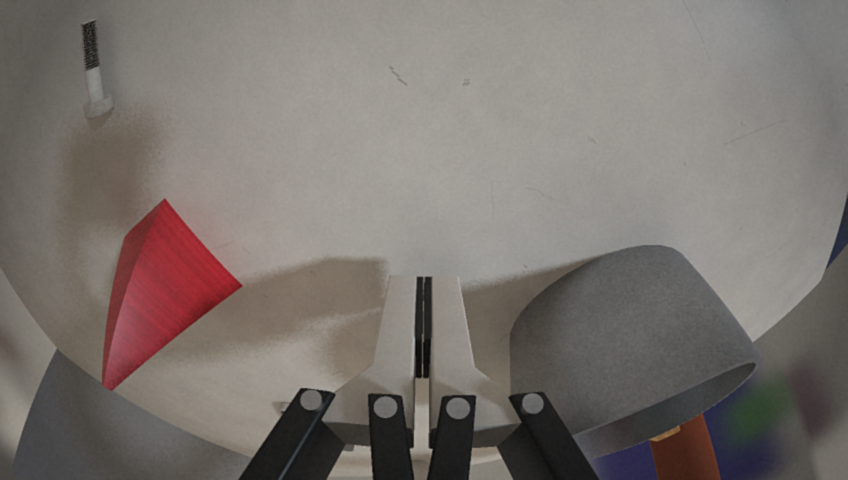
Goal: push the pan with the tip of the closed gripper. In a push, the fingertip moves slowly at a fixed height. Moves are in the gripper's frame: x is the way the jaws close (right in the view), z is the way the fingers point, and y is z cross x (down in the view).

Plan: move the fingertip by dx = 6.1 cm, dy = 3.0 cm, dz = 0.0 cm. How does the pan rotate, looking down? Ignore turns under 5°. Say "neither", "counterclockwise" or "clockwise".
neither

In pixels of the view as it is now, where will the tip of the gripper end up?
(572, 344)

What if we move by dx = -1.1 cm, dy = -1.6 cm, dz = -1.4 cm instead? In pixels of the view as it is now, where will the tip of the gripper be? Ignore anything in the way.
(377, 304)

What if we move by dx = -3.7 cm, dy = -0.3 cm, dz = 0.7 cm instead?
(308, 274)

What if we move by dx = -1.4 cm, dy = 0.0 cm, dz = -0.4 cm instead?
(374, 312)

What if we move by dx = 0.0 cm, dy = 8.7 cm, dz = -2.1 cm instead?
(421, 438)

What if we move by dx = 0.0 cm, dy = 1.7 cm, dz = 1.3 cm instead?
(423, 303)
